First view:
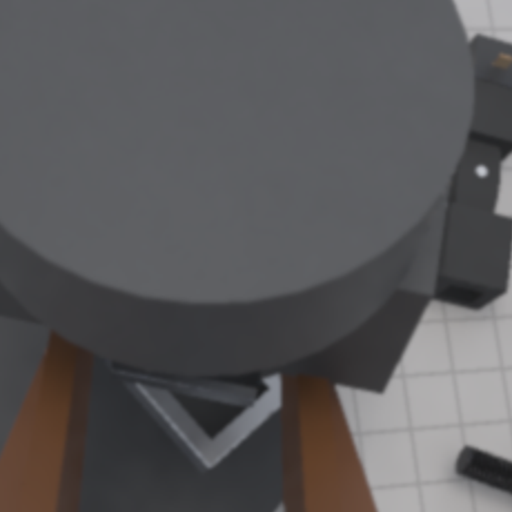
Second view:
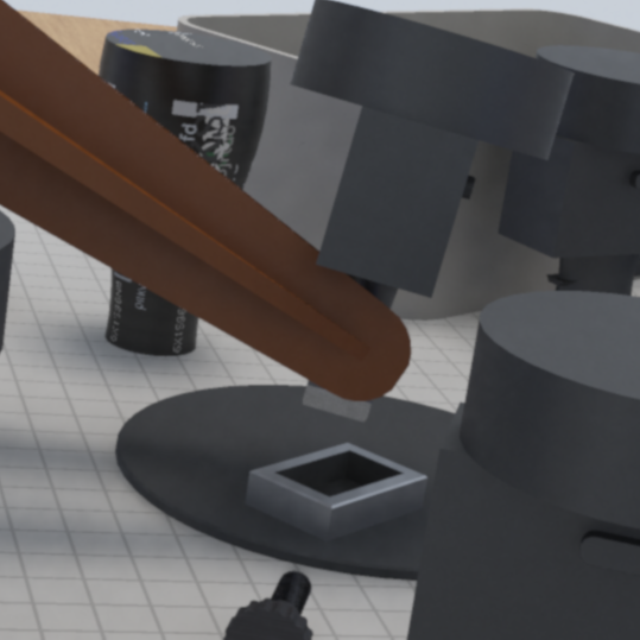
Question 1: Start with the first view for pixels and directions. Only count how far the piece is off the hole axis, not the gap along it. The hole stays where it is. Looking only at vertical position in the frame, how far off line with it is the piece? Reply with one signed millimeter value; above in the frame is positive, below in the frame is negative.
-2 mm
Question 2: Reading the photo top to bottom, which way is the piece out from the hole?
Toward the bottom
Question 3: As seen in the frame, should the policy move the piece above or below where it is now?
Above
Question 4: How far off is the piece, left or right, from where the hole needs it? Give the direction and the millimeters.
3 mm left
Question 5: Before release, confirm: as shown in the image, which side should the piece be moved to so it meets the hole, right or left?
Right
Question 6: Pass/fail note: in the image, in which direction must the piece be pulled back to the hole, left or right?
Right
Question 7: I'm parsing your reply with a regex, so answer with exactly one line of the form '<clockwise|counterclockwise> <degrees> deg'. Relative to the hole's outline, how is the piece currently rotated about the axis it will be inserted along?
counterclockwise 35 deg
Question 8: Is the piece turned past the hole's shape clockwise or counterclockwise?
counterclockwise
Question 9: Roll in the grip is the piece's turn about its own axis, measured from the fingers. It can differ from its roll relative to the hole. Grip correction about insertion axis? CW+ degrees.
-10°
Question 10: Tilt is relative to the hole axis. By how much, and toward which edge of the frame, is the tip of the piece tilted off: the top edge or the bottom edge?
9° toward the bottom edge
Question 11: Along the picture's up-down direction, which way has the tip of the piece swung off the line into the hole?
Downward
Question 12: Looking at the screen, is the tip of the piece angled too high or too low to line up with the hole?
Too low
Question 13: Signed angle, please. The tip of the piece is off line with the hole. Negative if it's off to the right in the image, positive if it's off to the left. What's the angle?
-9°
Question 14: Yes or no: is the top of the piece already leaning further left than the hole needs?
yes
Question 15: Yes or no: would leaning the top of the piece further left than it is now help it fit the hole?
no
